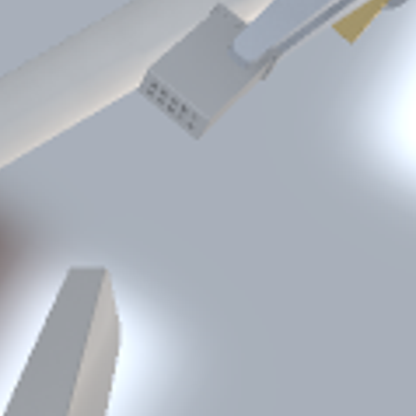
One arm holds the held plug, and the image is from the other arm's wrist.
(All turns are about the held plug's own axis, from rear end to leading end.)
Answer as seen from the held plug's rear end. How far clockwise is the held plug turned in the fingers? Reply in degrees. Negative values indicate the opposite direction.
3
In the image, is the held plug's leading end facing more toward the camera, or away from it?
toward
